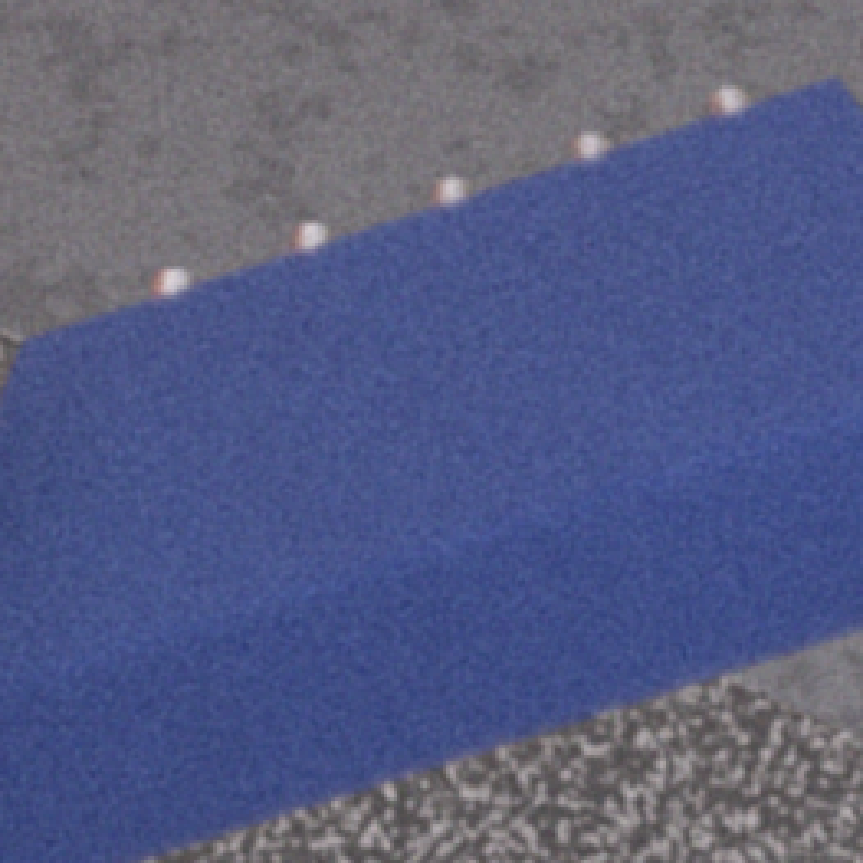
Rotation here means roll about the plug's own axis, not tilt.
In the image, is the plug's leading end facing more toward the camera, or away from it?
away
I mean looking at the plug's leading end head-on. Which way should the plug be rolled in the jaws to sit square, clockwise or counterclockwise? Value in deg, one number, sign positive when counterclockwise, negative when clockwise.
14
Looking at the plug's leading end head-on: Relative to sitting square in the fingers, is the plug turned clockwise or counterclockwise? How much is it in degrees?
clockwise, 14°
